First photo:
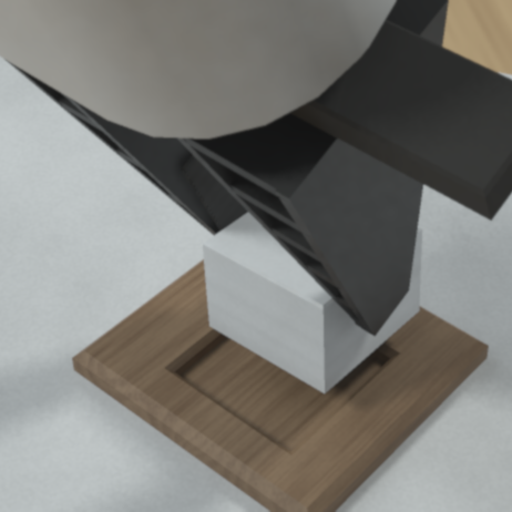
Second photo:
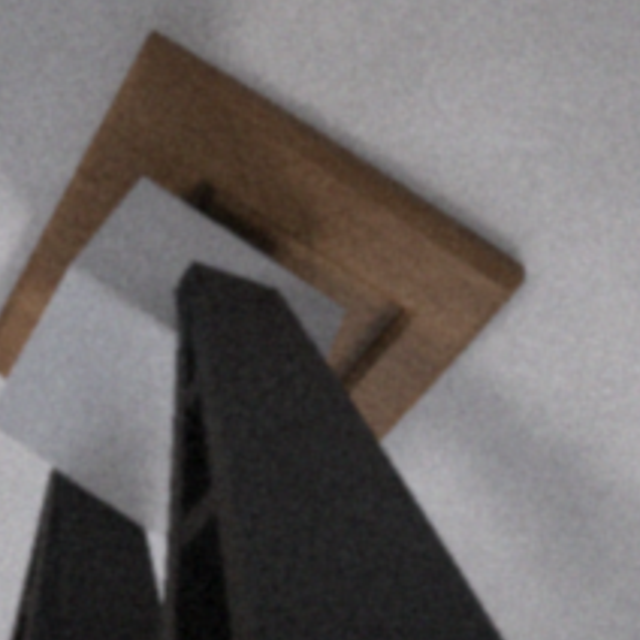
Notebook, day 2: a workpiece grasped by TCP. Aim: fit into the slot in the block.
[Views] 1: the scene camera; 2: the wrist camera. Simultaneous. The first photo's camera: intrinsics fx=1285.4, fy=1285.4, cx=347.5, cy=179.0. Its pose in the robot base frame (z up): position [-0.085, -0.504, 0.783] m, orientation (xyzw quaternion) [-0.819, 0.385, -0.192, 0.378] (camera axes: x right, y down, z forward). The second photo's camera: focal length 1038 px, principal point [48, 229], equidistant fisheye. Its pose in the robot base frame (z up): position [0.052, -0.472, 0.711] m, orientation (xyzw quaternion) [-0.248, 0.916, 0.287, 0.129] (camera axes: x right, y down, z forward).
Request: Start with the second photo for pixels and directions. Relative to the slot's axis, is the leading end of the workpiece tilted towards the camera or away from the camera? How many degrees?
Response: 3 degrees towards
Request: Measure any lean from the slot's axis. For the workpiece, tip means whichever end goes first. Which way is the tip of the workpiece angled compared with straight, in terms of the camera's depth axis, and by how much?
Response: Toward the camera, 3°
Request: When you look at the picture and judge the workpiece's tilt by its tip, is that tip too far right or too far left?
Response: The tip is too far right.
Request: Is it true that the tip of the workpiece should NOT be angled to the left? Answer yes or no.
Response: no
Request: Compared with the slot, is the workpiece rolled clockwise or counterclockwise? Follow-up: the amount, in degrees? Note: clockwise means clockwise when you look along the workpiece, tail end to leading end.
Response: 0 degrees
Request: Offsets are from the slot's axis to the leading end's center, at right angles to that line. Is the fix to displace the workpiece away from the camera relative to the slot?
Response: Yes
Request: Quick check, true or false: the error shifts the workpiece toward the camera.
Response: True
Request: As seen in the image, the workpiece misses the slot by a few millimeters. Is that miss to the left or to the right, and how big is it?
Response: To the left, 7 mm
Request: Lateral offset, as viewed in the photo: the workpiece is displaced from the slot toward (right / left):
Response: Left
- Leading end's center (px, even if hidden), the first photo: [315, 320]
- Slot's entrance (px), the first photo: [283, 360]
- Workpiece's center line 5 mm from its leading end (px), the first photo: [314, 299]
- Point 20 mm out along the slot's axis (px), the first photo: [282, 283]
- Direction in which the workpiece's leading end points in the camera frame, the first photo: [0.00, 0.81, 0.58]
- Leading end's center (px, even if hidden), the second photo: [192, 318]
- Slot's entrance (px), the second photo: [248, 331]
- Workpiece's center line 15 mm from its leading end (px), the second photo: [147, 393]
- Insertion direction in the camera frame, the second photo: [0.38, -0.46, 0.80]
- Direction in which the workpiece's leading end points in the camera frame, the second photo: [0.43, -0.49, 0.76]
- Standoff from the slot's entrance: 6 mm
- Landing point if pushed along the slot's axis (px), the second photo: [204, 293]
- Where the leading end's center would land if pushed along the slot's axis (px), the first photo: [314, 341]
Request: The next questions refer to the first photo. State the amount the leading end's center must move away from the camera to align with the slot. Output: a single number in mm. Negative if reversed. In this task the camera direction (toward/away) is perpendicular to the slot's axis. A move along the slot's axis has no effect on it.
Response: -5
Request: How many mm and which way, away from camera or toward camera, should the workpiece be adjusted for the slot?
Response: 5 mm toward the camera.
